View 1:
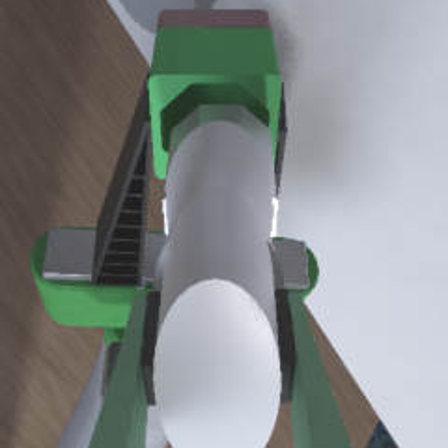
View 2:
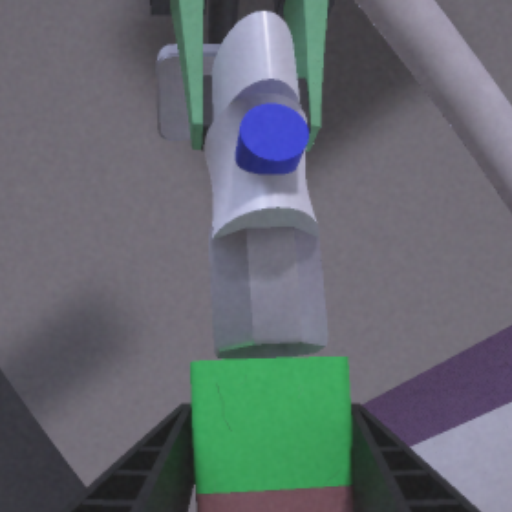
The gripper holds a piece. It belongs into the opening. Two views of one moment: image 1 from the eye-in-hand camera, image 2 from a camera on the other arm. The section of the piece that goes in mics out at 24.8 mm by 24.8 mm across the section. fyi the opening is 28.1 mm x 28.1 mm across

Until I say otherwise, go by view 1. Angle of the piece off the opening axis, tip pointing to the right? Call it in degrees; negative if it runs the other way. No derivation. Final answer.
1

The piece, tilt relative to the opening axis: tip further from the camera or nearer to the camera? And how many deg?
0°

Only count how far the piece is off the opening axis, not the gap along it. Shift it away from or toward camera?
Toward

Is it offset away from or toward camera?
Away
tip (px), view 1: [221, 143]
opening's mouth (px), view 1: [214, 130]
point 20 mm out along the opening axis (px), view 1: [215, 179]
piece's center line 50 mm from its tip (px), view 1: [218, 294]
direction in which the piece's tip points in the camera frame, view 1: [0.02, -0.64, 0.77]
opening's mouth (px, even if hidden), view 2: [263, 368]
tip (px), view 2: [270, 352]
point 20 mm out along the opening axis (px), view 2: [259, 283]
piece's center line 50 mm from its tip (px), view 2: [255, 153]
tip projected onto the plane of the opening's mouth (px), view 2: [271, 366]
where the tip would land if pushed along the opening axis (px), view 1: [220, 136]

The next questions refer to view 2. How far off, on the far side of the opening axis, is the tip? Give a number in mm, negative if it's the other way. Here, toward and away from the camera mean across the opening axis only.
-1.5

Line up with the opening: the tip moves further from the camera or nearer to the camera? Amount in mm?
further, 1.5 mm

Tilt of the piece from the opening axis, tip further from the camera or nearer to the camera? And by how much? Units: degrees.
0°
